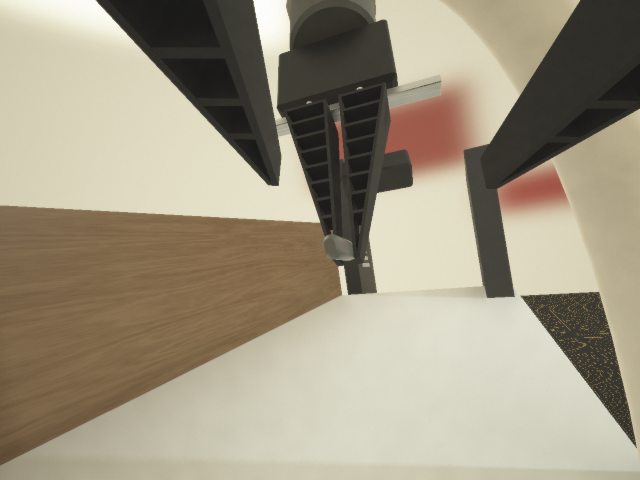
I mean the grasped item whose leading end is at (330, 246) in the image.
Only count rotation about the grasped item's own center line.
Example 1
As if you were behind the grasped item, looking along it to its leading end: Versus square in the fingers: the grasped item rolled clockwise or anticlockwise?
clockwise
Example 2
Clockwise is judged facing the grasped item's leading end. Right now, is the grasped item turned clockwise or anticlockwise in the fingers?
anticlockwise
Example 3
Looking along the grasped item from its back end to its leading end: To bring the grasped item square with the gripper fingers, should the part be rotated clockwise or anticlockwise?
anticlockwise
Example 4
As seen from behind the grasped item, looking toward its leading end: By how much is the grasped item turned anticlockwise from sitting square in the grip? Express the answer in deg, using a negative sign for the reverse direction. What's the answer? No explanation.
-6
